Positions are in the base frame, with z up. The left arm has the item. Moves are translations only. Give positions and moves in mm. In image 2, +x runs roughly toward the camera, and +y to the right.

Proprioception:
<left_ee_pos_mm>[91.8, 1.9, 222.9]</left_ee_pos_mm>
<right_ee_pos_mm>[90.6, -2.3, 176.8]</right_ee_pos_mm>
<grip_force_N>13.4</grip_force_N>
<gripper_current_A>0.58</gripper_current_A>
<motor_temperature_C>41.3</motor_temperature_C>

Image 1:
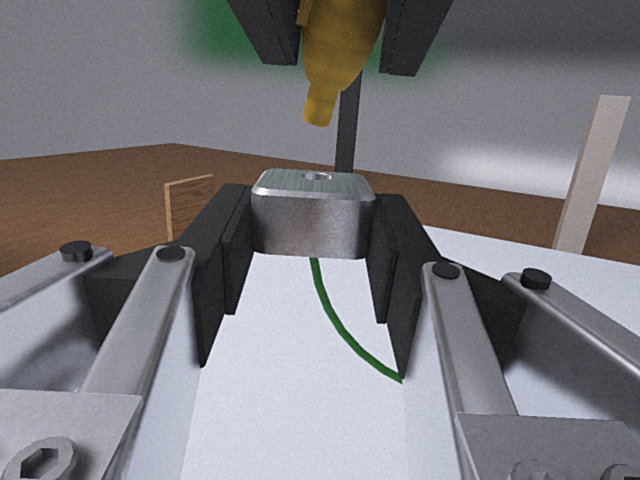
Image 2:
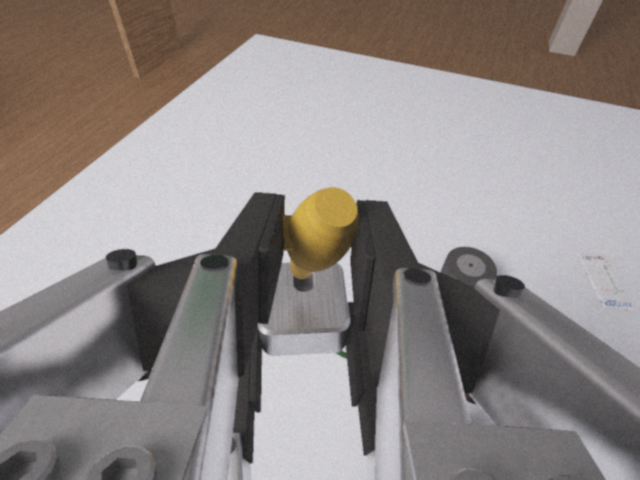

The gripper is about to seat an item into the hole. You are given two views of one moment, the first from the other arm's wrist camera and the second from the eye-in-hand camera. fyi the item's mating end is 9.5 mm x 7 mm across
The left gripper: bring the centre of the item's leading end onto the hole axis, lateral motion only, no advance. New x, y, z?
[86.3, 3.0, 222.9]
